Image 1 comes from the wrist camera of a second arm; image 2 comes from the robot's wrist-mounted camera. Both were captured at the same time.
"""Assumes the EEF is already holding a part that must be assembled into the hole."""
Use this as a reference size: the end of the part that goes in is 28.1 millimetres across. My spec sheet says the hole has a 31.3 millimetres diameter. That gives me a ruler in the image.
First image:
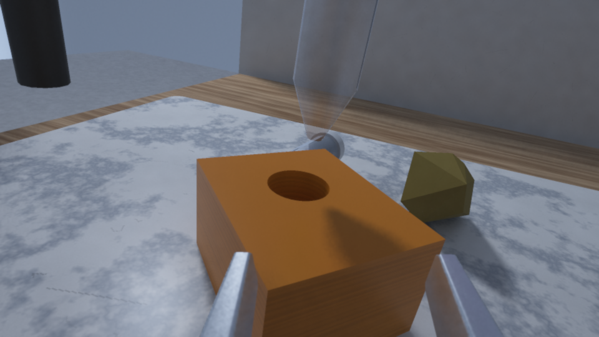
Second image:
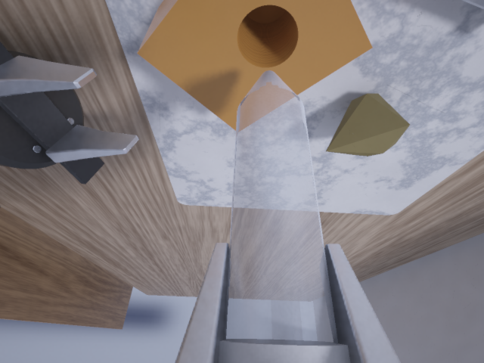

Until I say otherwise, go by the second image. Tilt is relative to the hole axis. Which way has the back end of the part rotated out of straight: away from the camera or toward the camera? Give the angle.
Away from the camera, 2°

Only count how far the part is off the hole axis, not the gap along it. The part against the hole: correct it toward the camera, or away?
toward the camera
